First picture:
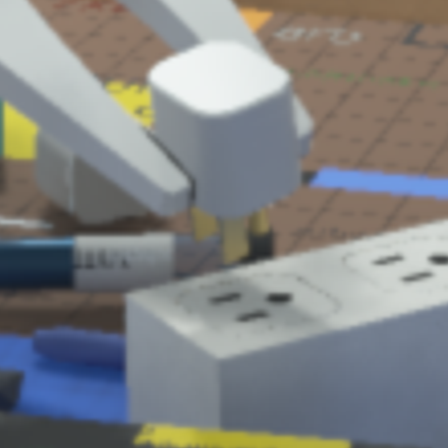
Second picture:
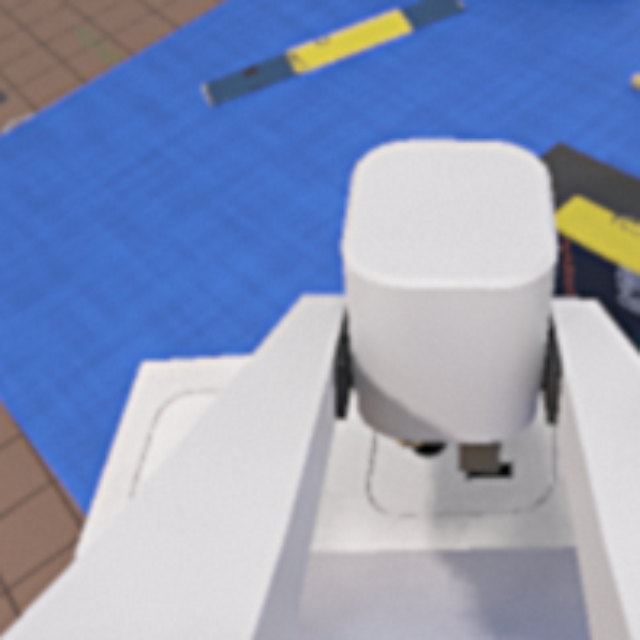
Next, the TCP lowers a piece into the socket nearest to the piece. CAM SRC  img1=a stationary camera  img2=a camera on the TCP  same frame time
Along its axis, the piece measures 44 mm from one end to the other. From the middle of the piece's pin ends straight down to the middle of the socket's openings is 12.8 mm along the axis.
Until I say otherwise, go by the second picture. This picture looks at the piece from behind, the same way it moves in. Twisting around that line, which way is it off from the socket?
Counterclockwise.
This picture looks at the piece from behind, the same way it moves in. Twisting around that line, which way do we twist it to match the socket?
Clockwise.
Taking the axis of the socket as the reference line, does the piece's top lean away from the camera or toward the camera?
away
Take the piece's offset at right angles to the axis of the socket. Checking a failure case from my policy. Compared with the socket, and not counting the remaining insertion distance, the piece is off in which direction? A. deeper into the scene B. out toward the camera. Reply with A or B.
B
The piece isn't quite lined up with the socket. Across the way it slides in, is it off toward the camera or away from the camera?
toward
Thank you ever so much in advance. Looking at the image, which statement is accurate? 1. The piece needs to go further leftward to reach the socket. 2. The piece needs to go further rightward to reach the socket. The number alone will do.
2
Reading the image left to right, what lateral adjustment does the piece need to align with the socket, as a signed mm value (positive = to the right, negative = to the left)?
+2.5 mm
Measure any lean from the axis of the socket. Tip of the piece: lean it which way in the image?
Right
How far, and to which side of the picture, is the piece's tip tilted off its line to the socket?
12° to the left
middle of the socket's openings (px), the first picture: (258, 302)
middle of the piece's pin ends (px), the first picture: (238, 239)
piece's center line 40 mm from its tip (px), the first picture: (220, 90)
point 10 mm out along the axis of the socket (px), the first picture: (257, 262)
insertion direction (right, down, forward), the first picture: [0.01, 0.98, 0.21]
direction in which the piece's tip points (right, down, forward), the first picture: [0.10, 0.91, 0.39]
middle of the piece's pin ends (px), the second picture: (445, 439)
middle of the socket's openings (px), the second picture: (462, 441)
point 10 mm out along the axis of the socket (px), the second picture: (452, 406)
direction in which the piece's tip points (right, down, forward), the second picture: [0.00, 0.69, 0.73]
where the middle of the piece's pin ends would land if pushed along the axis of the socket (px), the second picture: (458, 483)
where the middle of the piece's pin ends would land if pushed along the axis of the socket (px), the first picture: (239, 290)
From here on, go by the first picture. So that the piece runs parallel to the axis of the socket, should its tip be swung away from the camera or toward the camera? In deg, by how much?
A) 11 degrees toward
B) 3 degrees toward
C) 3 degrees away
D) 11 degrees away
A
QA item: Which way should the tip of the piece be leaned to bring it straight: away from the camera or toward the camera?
The tip should be leaned 11° toward the camera.
